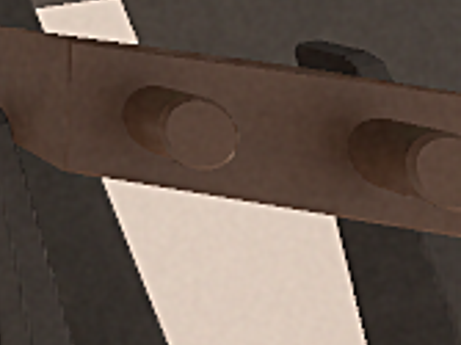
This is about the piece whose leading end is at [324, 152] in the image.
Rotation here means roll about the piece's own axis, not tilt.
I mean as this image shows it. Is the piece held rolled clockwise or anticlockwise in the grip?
Clockwise

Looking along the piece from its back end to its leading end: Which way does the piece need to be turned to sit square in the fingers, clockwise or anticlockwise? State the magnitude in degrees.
Clockwise, 19 deg

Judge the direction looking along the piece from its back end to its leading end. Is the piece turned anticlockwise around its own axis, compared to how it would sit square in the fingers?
Yes

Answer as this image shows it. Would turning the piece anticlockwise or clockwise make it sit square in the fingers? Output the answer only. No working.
Anticlockwise
